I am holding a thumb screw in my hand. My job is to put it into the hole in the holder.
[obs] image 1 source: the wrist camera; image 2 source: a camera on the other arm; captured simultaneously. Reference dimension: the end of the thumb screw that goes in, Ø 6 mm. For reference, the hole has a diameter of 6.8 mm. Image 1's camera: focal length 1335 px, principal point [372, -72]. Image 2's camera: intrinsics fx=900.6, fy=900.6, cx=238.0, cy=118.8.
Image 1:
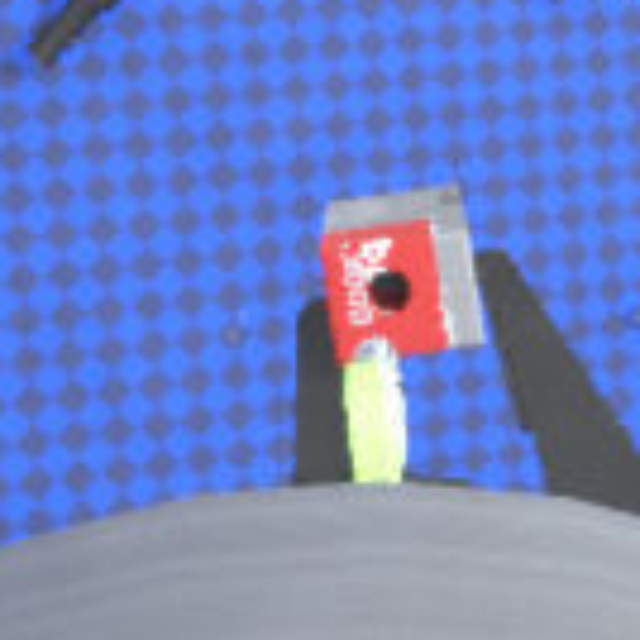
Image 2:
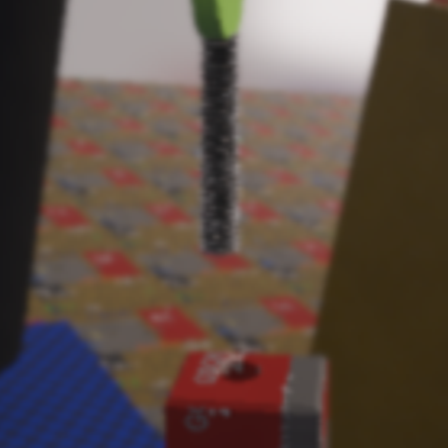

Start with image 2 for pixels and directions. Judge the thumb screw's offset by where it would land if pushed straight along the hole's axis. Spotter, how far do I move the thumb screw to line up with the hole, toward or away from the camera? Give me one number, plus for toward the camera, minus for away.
-2 mm
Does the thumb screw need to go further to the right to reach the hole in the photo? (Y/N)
Y
